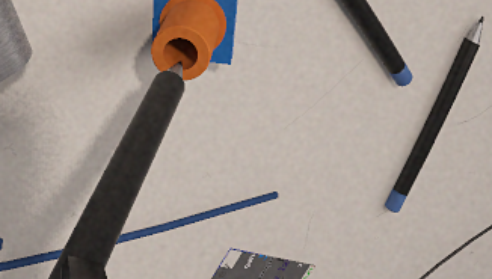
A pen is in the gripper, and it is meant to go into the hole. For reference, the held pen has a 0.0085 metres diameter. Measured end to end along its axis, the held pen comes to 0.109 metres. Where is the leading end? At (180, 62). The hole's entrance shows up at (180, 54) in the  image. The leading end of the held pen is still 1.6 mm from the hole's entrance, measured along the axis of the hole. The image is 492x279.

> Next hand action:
Tilt the pen's tail end 2.4° to the right and 6.1° toward the viewer, pivoting on its leading end. Shift the pen 0.08 cm to the left and 0.15 cm toward the viewer. Then push it straight in.
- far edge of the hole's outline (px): (174, 68)
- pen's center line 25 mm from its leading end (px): (157, 108)
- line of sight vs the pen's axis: 30.3°
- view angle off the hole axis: 23.5°
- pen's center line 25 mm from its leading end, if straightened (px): (165, 101)
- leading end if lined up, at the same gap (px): (179, 56)
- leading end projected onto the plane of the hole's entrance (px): (181, 59)
